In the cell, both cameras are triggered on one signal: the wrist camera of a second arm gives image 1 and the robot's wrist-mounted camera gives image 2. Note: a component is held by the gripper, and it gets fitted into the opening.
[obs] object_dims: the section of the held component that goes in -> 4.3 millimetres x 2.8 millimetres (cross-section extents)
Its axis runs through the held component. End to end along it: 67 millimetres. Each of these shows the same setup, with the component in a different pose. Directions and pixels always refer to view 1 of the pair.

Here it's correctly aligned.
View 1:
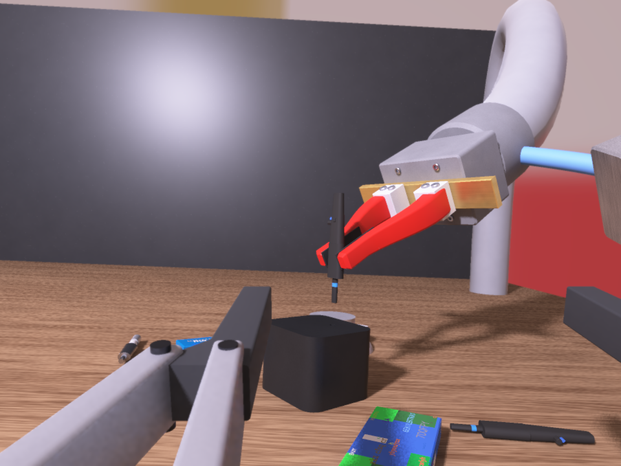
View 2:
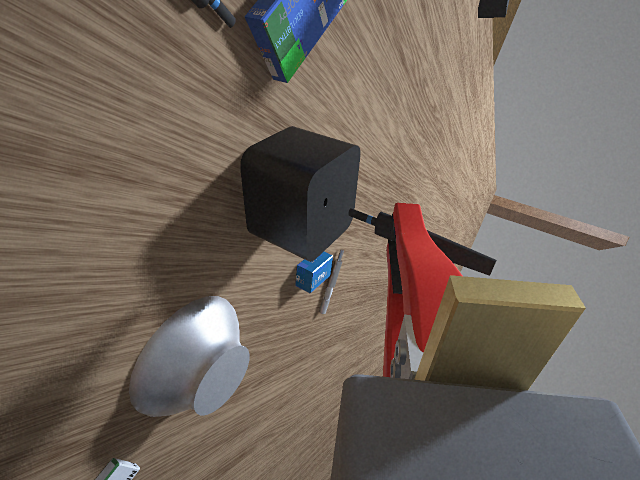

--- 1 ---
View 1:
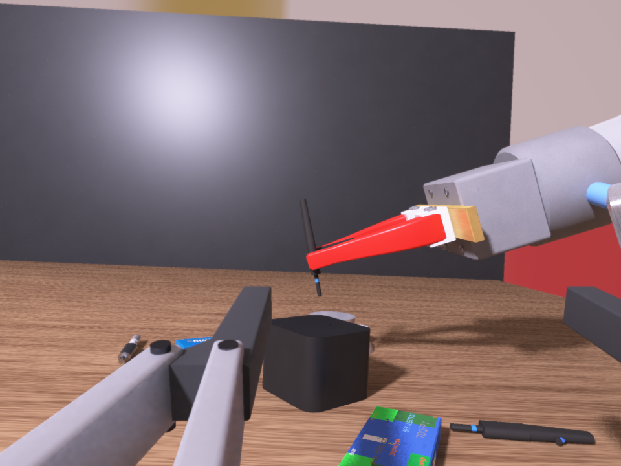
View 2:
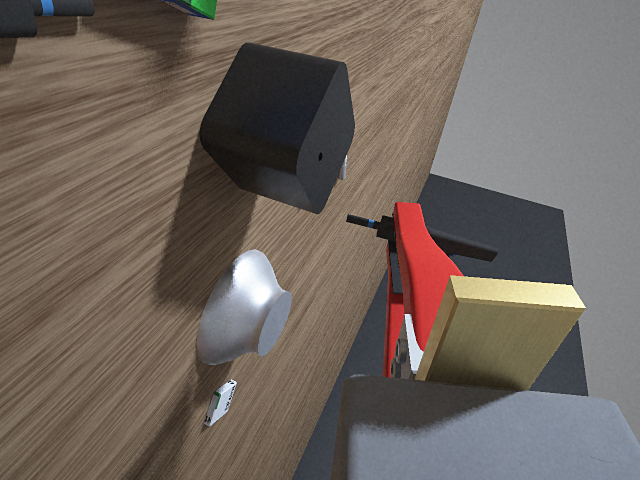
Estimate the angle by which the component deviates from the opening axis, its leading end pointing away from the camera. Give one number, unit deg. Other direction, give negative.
-3
